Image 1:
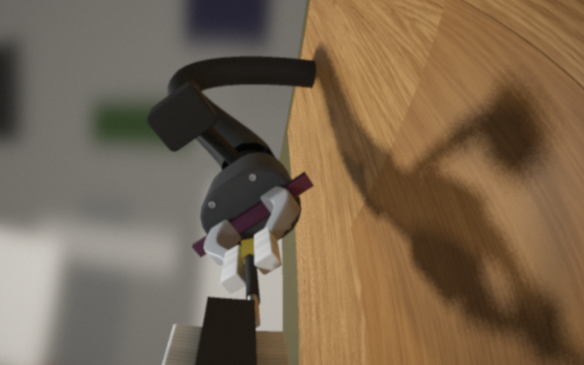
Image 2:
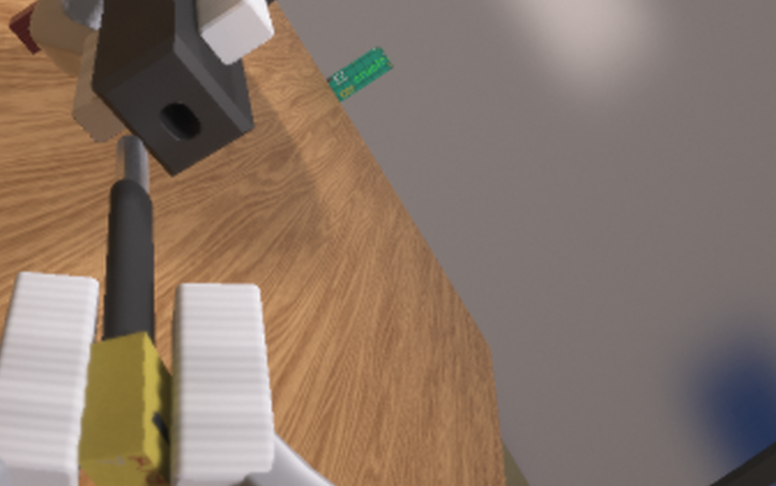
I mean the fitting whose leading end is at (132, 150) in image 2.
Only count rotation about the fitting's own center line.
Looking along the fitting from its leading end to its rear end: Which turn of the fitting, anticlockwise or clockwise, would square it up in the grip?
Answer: Anticlockwise
